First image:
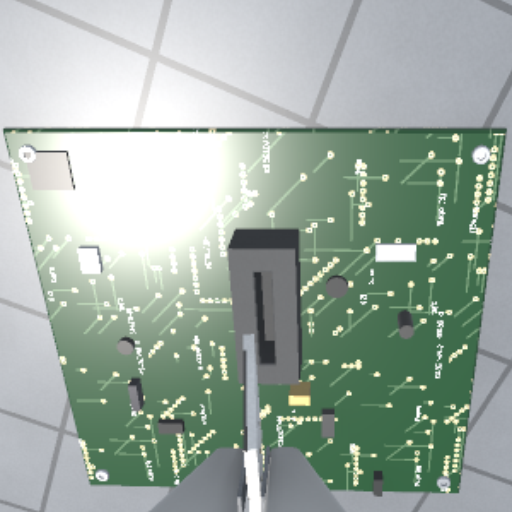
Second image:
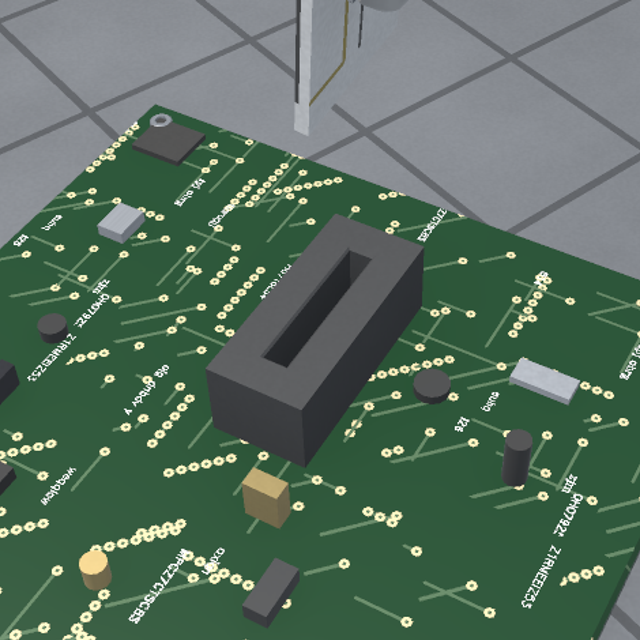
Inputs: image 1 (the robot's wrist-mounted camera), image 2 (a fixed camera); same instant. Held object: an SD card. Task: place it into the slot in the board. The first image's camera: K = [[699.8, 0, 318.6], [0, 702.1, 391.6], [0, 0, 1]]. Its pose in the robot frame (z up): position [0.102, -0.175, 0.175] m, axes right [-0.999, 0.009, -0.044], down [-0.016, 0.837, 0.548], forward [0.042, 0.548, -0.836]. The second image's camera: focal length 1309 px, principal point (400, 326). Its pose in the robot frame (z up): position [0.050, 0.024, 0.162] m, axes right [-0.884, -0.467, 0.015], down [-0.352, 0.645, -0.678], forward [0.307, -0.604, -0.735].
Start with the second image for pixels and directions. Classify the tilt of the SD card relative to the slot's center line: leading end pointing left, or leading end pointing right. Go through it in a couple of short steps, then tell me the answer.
Leading end at (347, 77)
10 mm back along its center line: (350, 20)
If it were straight, that would be at (346, 12)
The difference has a component of 4.3 px right
At about 7.86 px/mm, that's 4.3 / 7.86 = 0.5 mm
Its tail end leans asin(0.5 / 10) = 3° that way, so its leading end points left
So: Left

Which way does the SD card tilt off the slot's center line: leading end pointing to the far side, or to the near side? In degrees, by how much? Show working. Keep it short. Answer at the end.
If it were straight, the SD card would be seen about 53° from end-on
It's seen about 44° from end-on
Its tail end leans 53 - 44 = 9° to the near side, so its leading end points to the far side
So: 9 degrees to the far side

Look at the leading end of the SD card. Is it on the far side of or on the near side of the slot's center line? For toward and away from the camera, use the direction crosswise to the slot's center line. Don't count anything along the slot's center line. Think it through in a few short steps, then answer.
The second image: leading end at (347, 77), slot at (319, 304)
The first image: leading end at (252, 383), slot at (265, 320)
Let g be the gap along the axis, d the offset away from the second image's camera, and s the offset to the right in the second image
s ≈ 5.0 mm
In the second image it looks 30.2 mm out along the axis: 0.69 g + 0.72 d - 0.01 s = 30.2
In the first image it looks 12.8 mm out along the axis: 0.47 g - 0.62 d - 0.63 s = 12.8
Solving: g = 39.5 mm, d = 4.2 mm
So: Far side
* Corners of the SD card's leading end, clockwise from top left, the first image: (242, 334), (253, 333), (261, 426), (251, 427)
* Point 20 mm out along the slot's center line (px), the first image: (255, 360)
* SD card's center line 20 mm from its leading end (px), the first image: (254, 452)
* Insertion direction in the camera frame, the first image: [0.04, -0.55, 0.84]
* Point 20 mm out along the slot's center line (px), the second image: (315, 207)
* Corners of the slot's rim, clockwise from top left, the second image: (349, 248), (372, 257), (286, 366), (263, 356)
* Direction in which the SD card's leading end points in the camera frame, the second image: [-0.08, 0.55, 0.83]
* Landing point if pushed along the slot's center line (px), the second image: (351, 283)
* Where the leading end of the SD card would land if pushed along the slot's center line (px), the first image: (272, 298)

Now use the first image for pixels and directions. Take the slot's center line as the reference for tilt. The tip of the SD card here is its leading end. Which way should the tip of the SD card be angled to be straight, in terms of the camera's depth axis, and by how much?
Away from the camera, 4°
